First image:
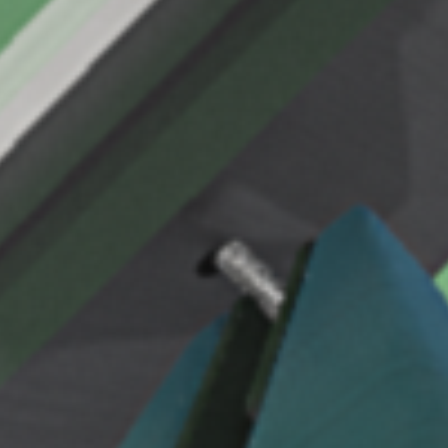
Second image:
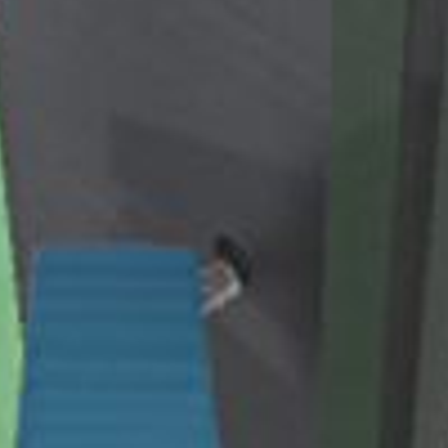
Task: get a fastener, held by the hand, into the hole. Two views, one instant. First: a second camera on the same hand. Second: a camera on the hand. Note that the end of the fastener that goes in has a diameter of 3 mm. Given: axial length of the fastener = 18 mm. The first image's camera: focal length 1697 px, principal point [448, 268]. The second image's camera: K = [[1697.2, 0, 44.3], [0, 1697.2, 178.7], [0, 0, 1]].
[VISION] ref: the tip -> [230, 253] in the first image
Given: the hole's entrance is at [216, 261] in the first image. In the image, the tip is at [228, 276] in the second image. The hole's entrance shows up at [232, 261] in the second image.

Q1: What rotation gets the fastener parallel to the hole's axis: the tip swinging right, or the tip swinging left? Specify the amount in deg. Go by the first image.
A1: right, 9°
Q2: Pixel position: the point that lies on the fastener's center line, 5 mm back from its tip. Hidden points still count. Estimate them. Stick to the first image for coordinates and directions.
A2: [264, 288]
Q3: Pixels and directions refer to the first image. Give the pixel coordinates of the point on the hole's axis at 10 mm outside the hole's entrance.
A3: [273, 344]
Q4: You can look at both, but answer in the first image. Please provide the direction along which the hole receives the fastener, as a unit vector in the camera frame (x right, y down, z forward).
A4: [-0.55, -0.73, 0.41]
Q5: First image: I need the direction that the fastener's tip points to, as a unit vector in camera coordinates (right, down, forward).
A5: [-0.66, -0.62, 0.43]
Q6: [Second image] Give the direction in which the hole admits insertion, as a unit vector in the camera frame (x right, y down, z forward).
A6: [0.82, -0.40, 0.41]
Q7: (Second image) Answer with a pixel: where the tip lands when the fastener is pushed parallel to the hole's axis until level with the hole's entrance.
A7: [231, 274]
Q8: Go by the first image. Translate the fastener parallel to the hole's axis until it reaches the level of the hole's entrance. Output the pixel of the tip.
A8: [228, 250]
